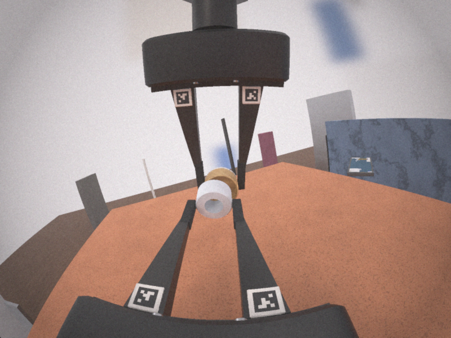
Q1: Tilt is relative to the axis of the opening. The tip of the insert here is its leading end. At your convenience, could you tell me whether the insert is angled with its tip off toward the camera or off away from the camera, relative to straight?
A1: Toward

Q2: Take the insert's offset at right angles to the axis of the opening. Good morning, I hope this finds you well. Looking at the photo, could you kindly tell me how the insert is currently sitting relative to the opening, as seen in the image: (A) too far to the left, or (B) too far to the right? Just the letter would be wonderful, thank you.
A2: A

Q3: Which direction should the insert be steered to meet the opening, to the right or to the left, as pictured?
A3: It should be steered to the right.

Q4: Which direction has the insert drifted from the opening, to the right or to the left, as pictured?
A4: It has drifted to the left.
